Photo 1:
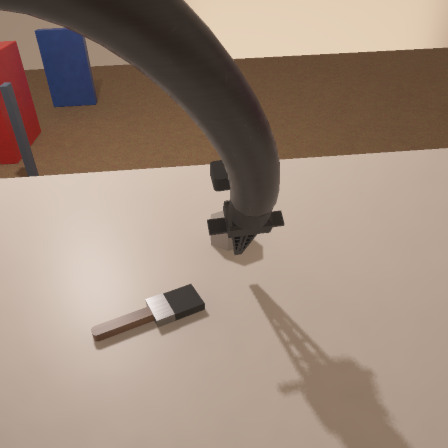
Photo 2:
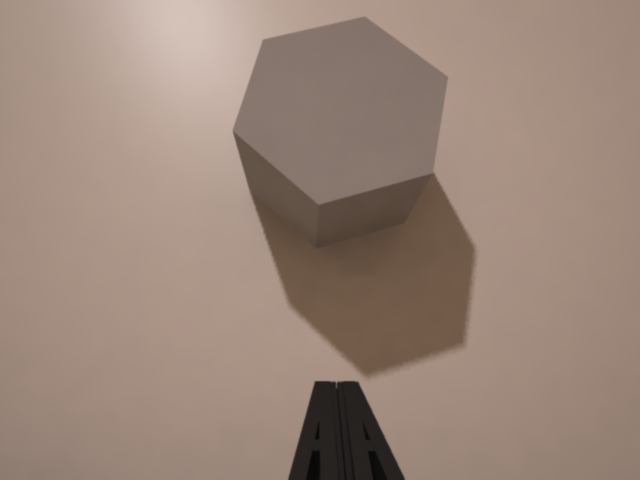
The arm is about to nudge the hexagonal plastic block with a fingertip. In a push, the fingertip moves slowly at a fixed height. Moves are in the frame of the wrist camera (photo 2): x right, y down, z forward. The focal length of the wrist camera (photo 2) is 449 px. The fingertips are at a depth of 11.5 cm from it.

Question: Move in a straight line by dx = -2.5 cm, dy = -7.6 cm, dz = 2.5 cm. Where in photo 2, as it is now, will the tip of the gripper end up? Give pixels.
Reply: (254, 126)

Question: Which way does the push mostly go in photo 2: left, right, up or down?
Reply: up

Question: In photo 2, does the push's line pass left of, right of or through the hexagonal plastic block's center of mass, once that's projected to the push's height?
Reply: Left of it

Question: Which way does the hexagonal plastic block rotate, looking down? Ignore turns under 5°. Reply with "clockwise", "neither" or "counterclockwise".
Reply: clockwise

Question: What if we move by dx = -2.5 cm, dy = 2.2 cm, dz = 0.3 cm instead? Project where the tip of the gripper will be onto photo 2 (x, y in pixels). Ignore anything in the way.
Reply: (239, 478)

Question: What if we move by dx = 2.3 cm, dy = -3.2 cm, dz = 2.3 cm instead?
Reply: (409, 266)

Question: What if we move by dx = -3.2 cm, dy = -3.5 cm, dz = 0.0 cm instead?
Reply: (209, 262)
